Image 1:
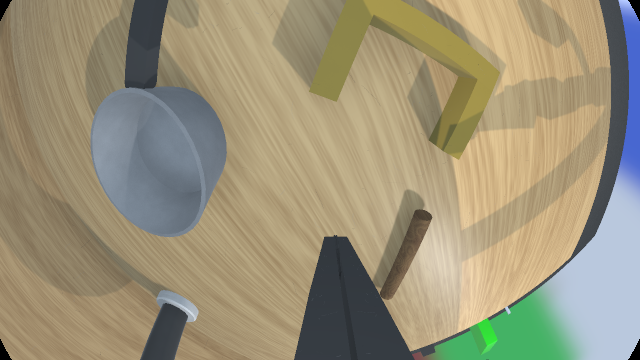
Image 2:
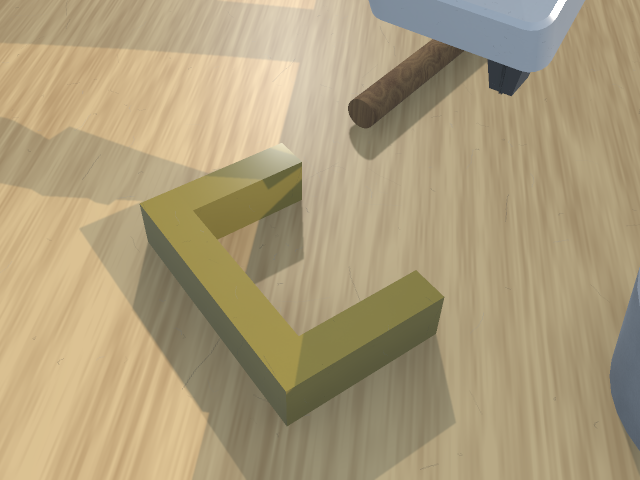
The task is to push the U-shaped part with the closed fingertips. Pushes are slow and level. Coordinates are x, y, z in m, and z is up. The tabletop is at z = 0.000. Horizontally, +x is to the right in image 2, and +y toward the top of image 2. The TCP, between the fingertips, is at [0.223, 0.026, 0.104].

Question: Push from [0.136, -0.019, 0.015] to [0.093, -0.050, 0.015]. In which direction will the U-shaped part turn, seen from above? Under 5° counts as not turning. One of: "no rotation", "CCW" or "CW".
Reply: CW
